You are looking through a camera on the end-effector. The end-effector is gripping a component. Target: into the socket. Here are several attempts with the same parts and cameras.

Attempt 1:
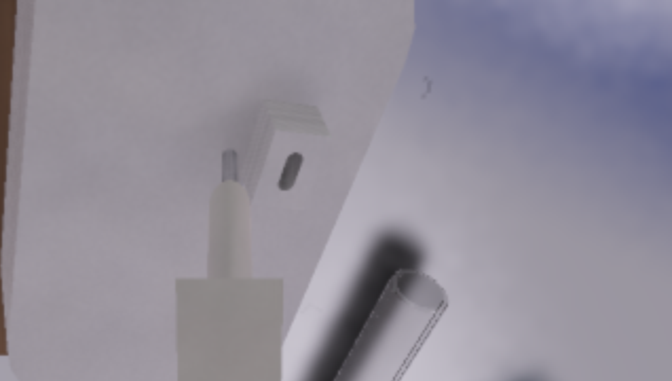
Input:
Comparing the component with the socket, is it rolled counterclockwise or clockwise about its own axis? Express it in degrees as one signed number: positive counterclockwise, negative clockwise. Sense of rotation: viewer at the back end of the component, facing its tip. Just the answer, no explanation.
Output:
+14.9
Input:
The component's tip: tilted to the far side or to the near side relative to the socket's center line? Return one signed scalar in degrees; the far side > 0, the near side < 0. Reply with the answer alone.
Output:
+7.3
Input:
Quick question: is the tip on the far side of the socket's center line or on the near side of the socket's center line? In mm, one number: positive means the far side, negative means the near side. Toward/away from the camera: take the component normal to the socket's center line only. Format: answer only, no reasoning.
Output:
-4
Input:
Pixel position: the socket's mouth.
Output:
(290, 172)
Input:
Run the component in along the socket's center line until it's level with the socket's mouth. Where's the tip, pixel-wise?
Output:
(228, 165)

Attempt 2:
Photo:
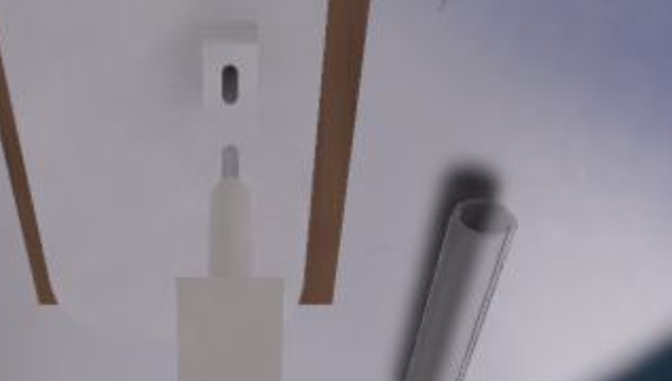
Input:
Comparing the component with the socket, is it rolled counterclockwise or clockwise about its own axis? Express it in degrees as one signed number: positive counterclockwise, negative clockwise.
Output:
0.0
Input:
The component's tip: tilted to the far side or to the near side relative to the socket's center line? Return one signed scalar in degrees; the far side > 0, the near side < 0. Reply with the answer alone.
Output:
-0.2
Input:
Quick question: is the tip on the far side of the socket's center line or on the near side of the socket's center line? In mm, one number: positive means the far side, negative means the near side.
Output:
0
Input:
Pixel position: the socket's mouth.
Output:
(230, 85)
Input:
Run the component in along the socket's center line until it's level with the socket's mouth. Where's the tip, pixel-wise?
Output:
(230, 85)

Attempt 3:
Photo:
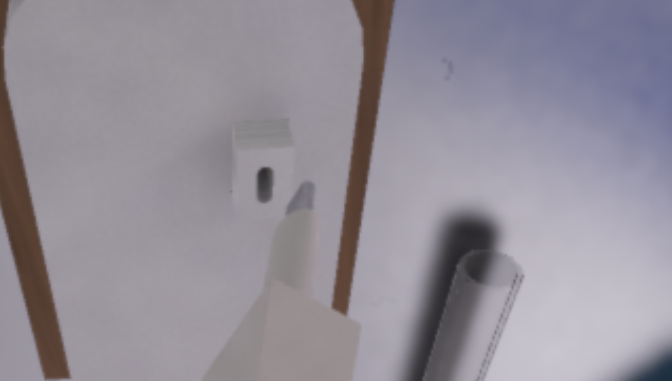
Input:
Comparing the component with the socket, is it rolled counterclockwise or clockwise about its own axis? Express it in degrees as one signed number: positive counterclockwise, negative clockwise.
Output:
-27.4
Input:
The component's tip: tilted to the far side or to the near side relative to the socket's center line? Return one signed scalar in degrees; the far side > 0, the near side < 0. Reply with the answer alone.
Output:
+8.6
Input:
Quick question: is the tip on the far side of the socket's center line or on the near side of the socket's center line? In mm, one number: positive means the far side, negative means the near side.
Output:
-2
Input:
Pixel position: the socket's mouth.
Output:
(265, 185)
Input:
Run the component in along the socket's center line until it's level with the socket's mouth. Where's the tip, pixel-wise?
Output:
(292, 163)

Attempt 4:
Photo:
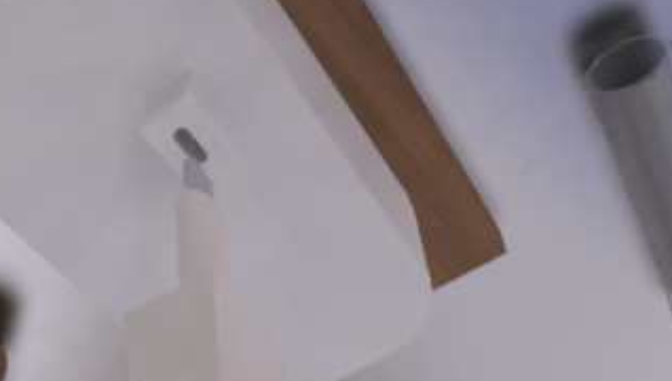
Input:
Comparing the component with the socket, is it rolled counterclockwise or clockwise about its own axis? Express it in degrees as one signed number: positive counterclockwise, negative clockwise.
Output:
-6.9
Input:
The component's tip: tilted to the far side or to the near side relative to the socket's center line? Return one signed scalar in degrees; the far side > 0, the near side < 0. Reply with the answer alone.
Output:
+1.3
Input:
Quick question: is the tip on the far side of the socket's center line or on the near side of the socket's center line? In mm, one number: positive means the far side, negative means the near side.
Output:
+1
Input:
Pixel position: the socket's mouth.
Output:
(190, 146)
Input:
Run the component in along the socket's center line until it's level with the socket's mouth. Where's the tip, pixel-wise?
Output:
(198, 155)

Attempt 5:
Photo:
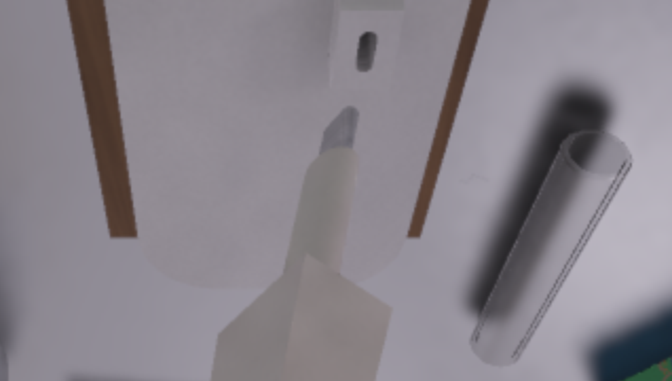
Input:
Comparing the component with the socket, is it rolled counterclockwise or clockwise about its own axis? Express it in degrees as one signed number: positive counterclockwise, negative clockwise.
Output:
-31.5
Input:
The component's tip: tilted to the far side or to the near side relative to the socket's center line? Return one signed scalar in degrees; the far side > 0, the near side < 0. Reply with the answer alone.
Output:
+6.4
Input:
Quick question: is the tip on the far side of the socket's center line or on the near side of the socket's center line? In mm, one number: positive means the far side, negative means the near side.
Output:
-1
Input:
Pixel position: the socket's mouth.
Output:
(366, 52)
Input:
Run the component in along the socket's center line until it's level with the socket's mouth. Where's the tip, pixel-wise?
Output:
(335, 52)

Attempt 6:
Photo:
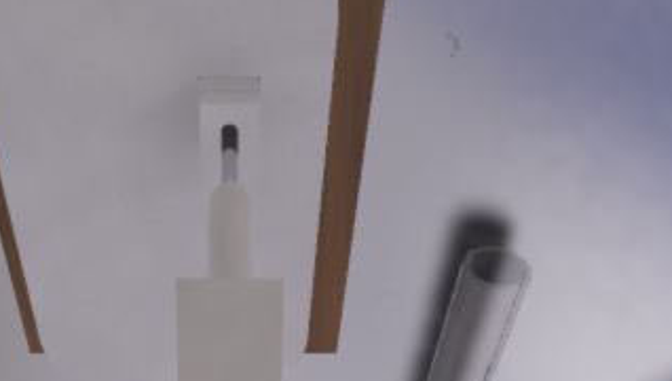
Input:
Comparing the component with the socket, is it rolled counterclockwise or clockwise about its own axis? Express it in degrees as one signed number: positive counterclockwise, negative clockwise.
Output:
0.0
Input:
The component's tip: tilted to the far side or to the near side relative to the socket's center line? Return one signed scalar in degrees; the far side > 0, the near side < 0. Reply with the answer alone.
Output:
0.0
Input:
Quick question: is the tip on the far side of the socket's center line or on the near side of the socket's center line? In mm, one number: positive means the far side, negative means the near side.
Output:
0
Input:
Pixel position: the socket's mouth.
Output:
(229, 144)
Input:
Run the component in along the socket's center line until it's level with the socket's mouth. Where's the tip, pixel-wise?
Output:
(229, 144)

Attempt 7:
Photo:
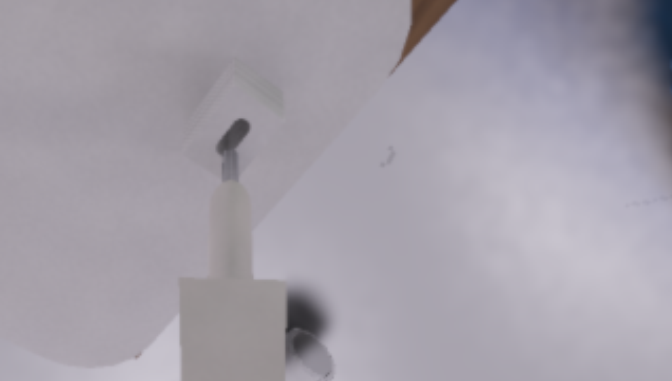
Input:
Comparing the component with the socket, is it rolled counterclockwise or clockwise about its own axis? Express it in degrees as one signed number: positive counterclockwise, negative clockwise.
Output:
+34.4
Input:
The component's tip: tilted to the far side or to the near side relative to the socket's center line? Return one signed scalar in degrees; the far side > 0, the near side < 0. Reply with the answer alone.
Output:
0.0
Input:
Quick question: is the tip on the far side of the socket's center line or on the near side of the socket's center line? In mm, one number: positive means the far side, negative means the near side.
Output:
+3
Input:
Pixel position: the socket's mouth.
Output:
(232, 138)
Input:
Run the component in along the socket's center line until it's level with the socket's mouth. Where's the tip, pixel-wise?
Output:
(230, 163)

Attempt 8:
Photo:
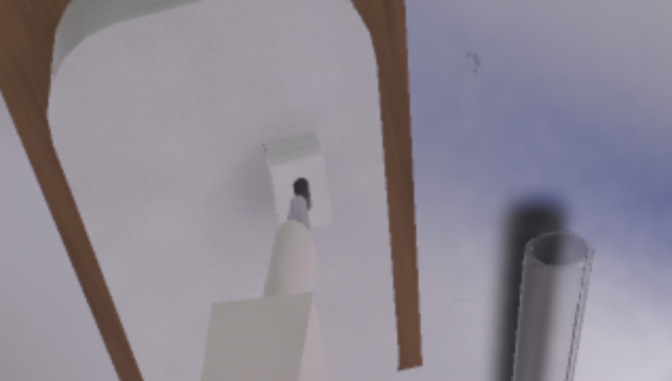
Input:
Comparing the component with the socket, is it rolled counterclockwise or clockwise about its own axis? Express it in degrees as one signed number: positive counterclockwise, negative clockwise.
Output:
+1.0
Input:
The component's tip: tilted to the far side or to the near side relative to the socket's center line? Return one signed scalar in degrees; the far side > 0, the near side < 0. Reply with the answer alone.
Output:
+6.5
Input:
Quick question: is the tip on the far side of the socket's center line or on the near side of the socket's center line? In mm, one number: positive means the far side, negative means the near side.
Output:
-4
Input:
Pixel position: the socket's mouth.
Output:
(302, 195)
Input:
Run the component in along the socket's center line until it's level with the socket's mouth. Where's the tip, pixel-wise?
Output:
(287, 171)
